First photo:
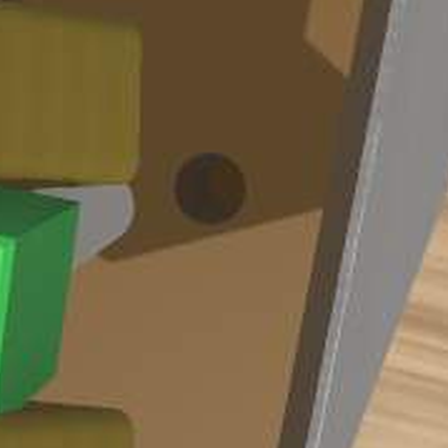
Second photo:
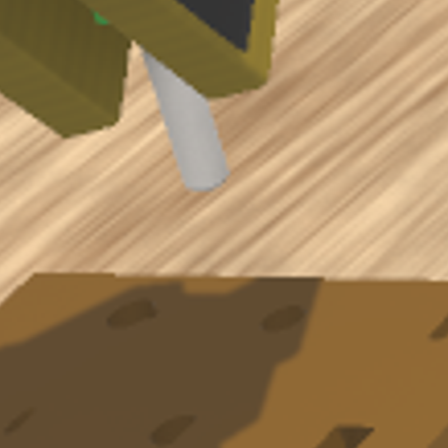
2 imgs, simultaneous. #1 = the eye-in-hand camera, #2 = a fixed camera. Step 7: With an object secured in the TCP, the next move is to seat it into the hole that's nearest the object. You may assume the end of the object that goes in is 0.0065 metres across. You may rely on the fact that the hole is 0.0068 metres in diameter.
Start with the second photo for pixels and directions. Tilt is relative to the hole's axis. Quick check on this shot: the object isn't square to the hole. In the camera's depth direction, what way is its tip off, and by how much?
Away from the camera, 4°
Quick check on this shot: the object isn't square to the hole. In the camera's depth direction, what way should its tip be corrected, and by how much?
Toward the camera, 4°
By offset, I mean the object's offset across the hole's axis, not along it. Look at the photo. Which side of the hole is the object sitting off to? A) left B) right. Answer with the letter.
A
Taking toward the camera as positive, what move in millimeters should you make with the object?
-3.1 mm
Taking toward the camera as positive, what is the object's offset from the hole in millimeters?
3.1 mm
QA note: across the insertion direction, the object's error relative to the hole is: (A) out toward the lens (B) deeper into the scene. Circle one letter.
A
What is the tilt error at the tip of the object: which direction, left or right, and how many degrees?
Left, 5°
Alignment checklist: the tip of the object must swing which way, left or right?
right
